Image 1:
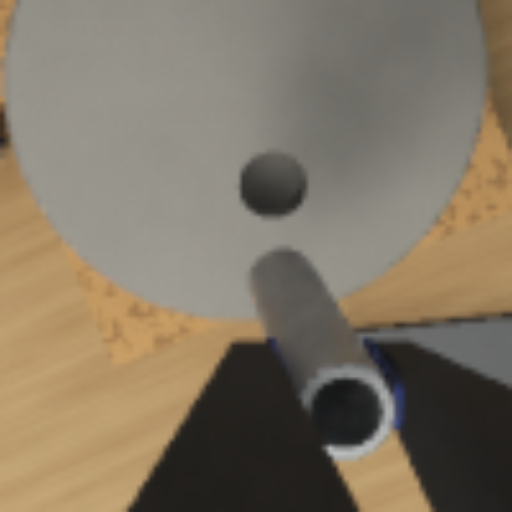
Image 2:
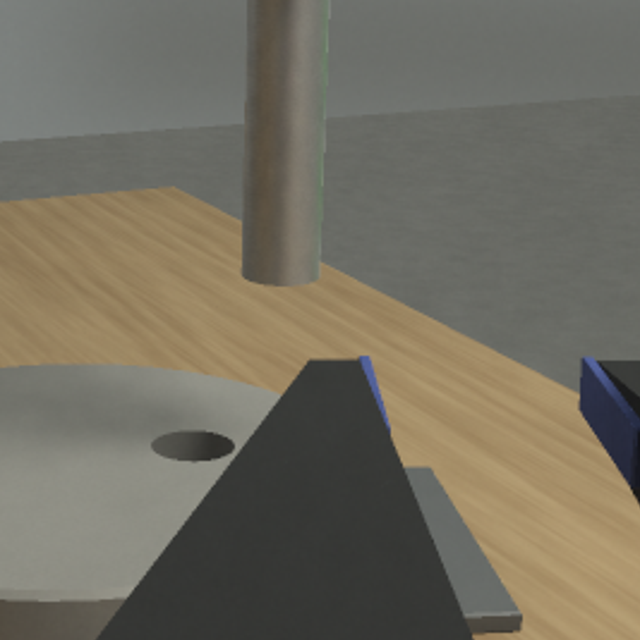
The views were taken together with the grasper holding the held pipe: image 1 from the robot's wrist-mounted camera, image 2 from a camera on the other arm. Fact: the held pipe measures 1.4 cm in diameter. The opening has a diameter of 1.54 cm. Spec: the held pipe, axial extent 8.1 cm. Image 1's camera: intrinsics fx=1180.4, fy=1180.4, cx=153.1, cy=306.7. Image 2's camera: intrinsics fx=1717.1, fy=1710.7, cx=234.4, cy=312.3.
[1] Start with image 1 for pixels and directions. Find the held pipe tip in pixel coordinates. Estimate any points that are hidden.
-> (282, 282)
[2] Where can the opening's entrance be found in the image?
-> (273, 185)
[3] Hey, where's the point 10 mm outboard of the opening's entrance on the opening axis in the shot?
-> (277, 191)
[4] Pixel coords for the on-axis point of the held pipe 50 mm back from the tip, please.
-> (315, 350)
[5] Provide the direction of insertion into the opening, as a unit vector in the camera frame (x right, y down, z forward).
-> [0.00, -0.24, 0.97]
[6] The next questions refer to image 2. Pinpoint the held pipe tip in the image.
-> (280, 275)
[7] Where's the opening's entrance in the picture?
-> (193, 445)
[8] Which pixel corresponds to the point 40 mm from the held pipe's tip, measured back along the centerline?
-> (286, 51)
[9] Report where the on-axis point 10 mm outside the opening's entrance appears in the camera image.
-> (193, 394)
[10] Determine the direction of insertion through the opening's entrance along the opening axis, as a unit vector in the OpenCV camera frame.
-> [-0.02, 0.96, 0.29]
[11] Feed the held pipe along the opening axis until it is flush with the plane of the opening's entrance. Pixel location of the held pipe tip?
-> (275, 448)
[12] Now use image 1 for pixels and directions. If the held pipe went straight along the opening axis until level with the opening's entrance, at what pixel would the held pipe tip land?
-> (267, 250)
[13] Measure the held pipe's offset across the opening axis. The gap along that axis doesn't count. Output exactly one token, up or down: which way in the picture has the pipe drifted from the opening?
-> down
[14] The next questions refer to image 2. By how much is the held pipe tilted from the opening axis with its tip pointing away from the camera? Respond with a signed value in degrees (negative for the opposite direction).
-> 0
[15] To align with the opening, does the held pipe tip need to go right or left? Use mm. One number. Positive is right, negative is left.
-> -15.2
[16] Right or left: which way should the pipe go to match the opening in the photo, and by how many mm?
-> Left, 15.2 mm
